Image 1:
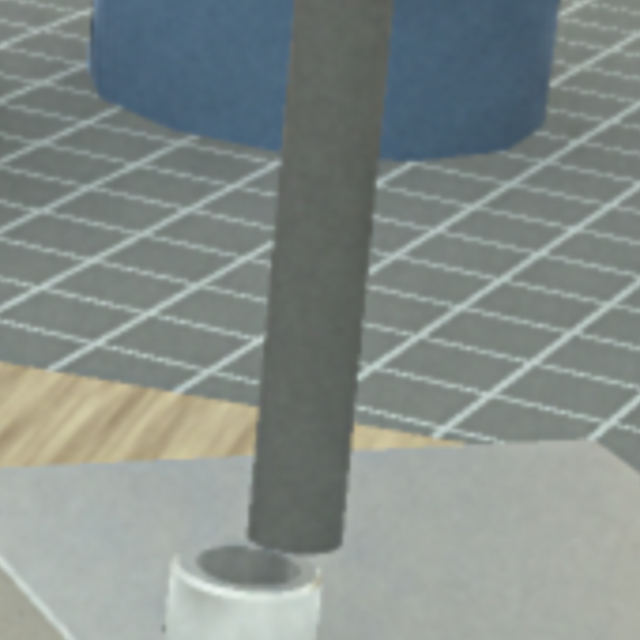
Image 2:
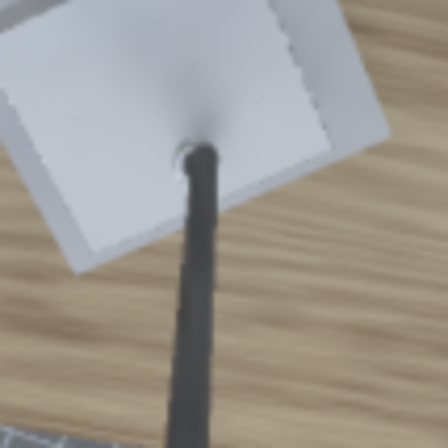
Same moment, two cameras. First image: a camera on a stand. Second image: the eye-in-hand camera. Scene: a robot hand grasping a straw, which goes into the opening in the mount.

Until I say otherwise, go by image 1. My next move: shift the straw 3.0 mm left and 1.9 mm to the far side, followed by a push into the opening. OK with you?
No. Tilt the straw's rear end 2 degrees to the near side, pivoting on its tip. Then make that move, and slide it straight in.
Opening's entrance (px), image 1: x=247, y=565
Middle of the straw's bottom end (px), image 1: x=294, y=538
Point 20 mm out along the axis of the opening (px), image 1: x=278, y=289
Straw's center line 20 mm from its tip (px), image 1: x=320, y=254
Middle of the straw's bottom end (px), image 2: x=204, y=157
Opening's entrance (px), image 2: x=196, y=165
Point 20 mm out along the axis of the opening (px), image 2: x=197, y=194
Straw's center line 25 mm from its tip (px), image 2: x=202, y=196
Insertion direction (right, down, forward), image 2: [-0.01, -0.43, 0.90]
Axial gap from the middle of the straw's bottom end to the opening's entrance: 3.1 mm
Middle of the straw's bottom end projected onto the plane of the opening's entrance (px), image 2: x=204, y=153
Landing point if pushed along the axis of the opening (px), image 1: x=289, y=580
